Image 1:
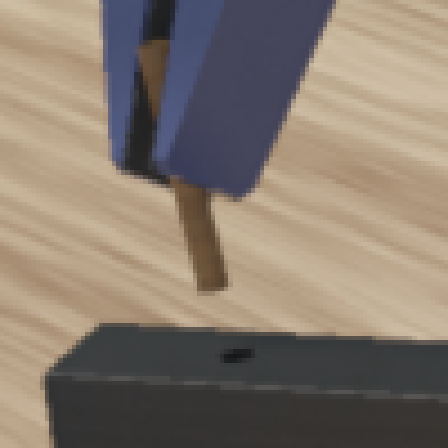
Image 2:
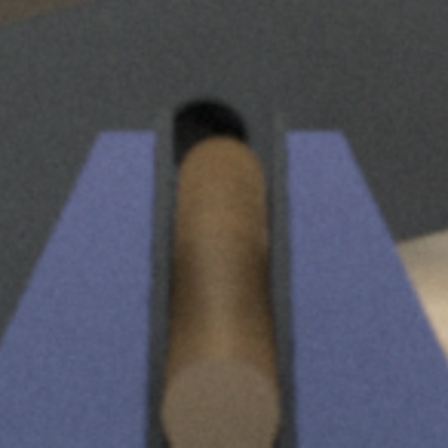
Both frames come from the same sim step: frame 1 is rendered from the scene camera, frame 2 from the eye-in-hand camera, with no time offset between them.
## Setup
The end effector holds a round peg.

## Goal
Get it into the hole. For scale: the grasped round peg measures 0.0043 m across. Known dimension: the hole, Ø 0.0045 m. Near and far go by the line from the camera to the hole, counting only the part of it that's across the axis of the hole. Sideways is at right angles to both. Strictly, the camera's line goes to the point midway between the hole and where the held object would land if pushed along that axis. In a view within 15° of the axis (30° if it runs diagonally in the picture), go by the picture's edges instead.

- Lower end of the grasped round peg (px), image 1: [214, 288]
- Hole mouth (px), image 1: [237, 354]
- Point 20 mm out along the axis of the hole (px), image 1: [218, 209]
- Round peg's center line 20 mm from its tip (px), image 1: [177, 141]
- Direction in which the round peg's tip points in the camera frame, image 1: [0.22, 0.93, 0.30]
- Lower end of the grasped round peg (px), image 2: [220, 180]
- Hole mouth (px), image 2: [205, 143]
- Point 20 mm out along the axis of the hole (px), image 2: [139, 250]
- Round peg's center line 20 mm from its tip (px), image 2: [220, 303]
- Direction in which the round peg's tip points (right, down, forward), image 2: [0.00, -0.06, 1.00]
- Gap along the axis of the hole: 9.0 mm
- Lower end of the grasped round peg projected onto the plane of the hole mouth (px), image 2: [244, 136]
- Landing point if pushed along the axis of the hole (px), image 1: [222, 352]
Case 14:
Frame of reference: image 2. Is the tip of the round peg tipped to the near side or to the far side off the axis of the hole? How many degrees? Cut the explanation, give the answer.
Far side, 5 deg
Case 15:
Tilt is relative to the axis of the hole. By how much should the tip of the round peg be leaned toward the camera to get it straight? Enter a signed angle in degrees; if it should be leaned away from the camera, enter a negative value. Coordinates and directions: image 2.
5°
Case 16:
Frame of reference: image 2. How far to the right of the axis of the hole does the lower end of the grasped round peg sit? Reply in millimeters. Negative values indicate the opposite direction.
1.7
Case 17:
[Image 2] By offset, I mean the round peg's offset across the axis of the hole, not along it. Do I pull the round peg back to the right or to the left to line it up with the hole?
left
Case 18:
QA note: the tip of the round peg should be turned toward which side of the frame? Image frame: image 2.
Right
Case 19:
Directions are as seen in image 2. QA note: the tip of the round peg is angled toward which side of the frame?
Left
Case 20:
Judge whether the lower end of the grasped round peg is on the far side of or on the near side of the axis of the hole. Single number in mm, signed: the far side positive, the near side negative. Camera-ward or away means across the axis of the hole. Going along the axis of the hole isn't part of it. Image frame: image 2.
-1.4
